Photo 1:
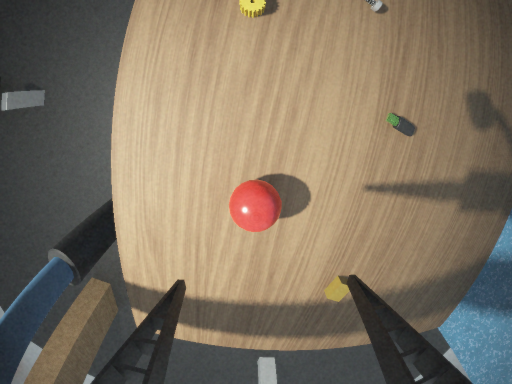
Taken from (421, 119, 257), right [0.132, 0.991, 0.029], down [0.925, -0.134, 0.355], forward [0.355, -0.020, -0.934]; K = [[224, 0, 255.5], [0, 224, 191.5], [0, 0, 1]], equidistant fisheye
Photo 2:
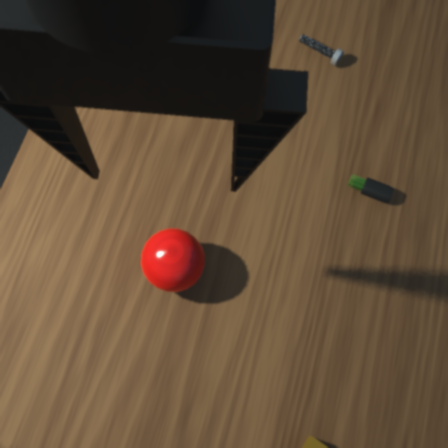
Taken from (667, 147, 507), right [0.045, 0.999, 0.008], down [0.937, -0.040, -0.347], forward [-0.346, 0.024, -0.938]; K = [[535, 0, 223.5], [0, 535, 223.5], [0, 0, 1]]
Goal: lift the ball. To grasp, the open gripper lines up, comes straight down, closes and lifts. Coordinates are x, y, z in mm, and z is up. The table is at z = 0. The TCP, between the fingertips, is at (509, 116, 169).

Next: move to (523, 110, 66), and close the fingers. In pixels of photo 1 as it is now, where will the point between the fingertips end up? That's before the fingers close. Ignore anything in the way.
(255, 220)

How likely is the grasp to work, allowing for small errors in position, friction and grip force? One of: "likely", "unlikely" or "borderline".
unlikely

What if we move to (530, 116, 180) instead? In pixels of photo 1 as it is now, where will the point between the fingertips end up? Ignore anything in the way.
(272, 322)

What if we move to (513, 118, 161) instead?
(270, 280)

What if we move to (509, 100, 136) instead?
(241, 253)

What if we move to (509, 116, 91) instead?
(261, 219)
